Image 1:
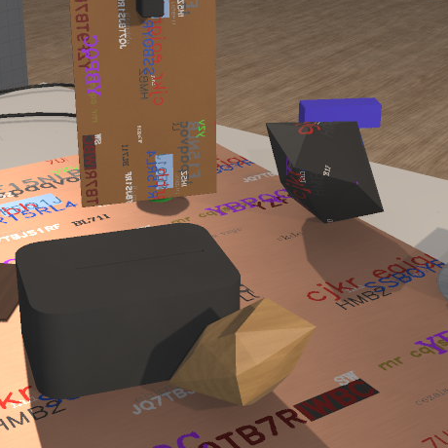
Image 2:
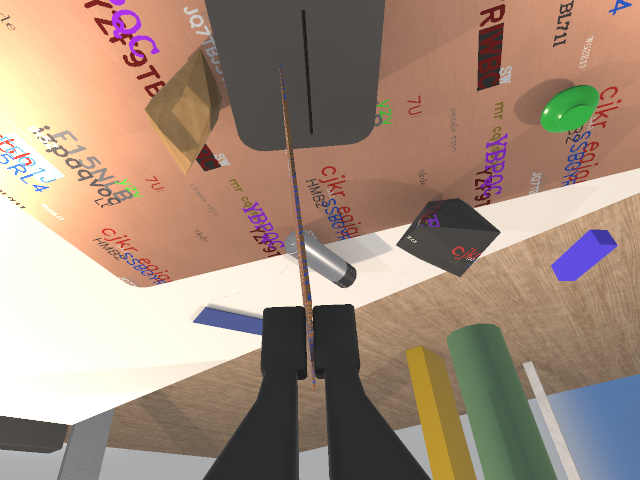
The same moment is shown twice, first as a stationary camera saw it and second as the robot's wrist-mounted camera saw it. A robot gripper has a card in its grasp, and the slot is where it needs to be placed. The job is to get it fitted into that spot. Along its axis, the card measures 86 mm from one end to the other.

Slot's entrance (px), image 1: (140, 259)
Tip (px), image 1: (150, 199)
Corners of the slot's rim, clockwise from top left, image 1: (77, 267), (200, 249), (201, 251), (78, 269)
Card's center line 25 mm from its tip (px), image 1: (148, 138)
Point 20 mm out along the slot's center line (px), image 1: (139, 215)
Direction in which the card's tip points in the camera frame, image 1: [0.00, 0.94, 0.35]
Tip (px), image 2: (286, 132)
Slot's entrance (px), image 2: (308, 80)
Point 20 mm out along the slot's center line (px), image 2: (311, 108)
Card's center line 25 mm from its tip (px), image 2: (291, 179)
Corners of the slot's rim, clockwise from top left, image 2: (301, 13), (305, 13), (313, 132), (310, 132)
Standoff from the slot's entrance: 30.6 mm
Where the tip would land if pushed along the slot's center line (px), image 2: (284, 87)
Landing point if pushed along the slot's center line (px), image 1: (152, 269)

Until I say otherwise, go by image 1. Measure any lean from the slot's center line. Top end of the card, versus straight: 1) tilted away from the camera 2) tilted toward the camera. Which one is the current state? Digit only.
1

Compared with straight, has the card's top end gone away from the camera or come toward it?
Away

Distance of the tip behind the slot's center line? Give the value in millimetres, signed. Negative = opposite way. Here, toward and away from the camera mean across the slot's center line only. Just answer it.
-9.2

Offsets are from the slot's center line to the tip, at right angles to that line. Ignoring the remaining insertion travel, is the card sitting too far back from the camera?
No.

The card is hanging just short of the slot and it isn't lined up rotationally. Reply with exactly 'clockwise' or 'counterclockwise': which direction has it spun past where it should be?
clockwise

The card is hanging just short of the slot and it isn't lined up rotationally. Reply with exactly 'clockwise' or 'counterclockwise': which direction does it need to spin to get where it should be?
counterclockwise
